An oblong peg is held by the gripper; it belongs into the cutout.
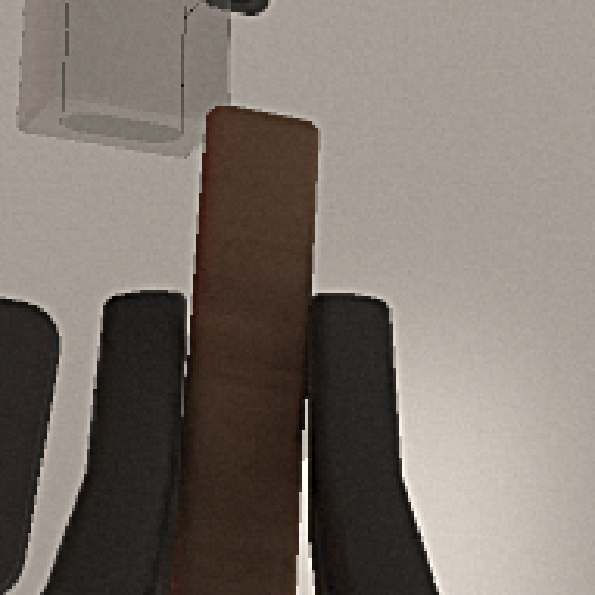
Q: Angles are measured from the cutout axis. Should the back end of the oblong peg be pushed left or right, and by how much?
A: Right, 3°
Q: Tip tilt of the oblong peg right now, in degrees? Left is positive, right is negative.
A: -3°
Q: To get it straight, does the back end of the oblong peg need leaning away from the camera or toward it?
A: Away from the camera
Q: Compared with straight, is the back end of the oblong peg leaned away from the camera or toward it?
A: Toward the camera
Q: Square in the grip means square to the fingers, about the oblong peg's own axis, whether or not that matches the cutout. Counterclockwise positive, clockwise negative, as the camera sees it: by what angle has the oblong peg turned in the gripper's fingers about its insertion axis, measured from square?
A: -18°
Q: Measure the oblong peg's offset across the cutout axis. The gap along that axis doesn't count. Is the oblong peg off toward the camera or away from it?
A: toward
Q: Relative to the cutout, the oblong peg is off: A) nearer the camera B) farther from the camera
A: A
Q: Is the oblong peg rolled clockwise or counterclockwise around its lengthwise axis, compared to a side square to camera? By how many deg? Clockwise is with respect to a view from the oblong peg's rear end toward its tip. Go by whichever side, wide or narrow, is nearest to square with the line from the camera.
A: Clockwise, 18 deg
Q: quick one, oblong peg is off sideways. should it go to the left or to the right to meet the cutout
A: to the left
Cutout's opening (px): (121,128)
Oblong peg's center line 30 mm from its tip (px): (236,546)
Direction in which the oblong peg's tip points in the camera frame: [0.05, -0.87, 0.49]
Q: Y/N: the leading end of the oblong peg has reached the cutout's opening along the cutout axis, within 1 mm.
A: Yes
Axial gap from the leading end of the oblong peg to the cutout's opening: 0.4 mm
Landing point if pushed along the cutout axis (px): (263,114)
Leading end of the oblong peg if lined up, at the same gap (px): (121,133)
